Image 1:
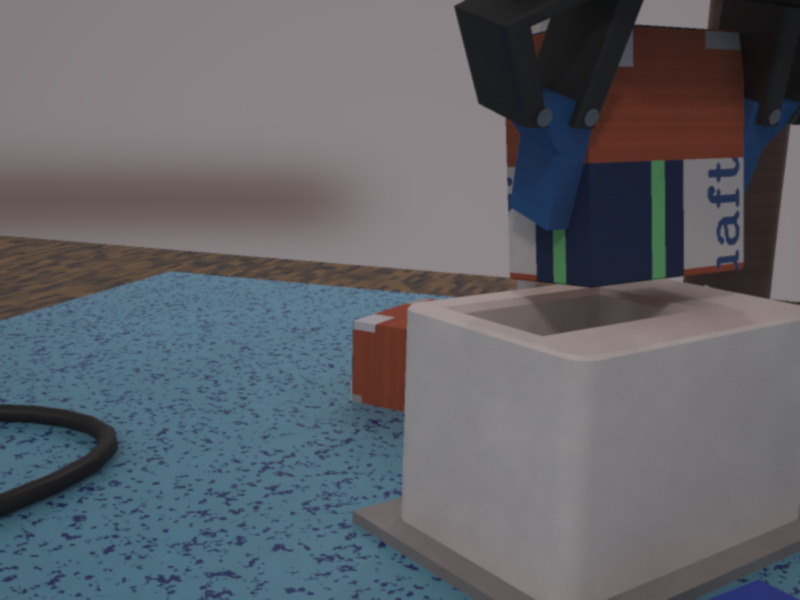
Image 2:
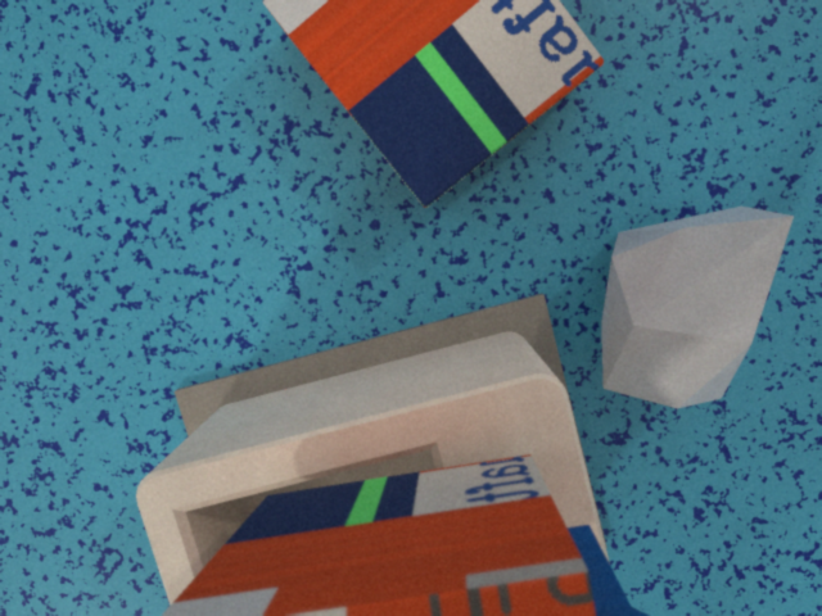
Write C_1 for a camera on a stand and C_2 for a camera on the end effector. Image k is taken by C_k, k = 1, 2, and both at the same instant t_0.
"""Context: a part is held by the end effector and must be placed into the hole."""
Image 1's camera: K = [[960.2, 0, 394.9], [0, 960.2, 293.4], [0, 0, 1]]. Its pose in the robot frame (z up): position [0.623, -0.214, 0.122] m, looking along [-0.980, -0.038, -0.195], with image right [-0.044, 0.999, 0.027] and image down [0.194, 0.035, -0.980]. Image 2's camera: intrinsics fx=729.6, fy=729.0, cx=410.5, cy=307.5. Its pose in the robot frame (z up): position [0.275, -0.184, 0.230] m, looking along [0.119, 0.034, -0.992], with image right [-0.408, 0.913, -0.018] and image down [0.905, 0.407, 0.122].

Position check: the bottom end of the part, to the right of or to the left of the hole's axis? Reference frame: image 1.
Right

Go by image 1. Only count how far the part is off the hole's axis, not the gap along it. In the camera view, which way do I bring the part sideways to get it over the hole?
To the left

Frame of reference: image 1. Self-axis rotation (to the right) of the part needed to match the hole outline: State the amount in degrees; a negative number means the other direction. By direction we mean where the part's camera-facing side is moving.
5

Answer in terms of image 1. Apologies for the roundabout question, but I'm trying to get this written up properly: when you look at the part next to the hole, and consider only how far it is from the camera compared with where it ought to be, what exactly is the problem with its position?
It's too far from the camera

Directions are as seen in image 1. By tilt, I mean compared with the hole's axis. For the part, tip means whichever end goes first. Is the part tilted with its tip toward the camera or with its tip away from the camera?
It's tilted 3° with its tip toward the camera.

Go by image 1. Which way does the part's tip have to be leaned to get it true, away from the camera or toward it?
Away

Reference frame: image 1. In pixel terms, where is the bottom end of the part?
x=626, y=274

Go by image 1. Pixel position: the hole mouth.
x=574, y=308

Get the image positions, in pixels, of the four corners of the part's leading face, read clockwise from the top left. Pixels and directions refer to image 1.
x=512, y=279, x=656, y=263, x=740, y=269, x=591, y=287

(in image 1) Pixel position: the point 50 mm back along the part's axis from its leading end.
x=624, y=100

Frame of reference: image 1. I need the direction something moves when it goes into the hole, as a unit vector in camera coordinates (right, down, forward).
[-0.03, 0.98, 0.20]

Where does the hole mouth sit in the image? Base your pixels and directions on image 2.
x=326, y=552

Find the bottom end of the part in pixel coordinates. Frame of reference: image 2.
x=410, y=549

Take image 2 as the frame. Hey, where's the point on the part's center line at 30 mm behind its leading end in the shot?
x=402, y=607

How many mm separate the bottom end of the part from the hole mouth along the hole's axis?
8.0 mm

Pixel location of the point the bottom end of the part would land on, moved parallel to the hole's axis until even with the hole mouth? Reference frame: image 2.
x=411, y=533

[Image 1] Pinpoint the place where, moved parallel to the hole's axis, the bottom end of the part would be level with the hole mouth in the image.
x=624, y=301
